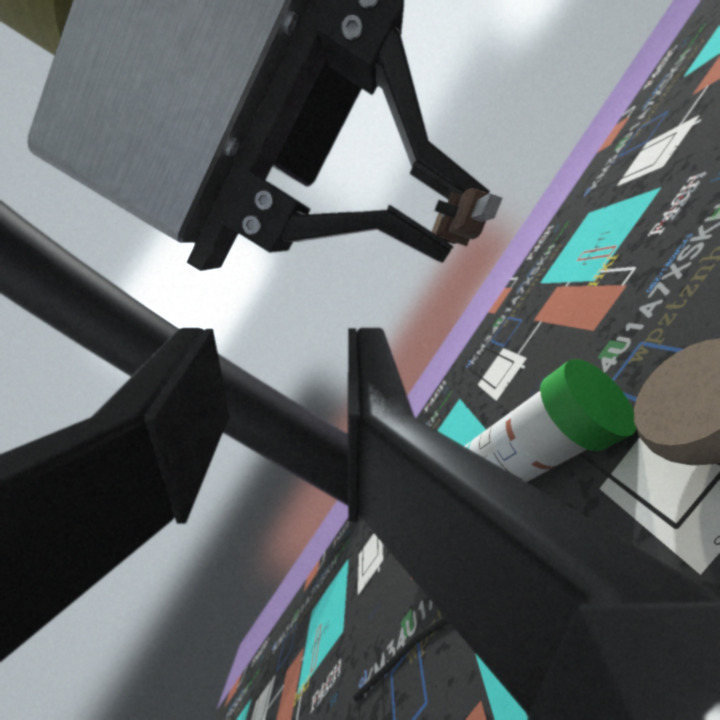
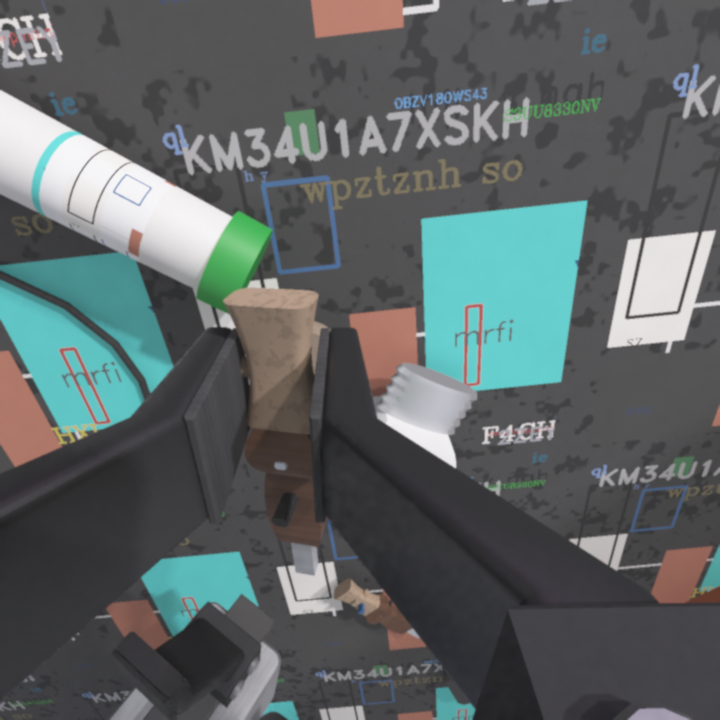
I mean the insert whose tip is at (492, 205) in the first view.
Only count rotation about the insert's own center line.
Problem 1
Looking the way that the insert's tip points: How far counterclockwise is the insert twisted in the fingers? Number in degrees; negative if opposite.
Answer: -13

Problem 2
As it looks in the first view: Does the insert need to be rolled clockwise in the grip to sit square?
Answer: Yes
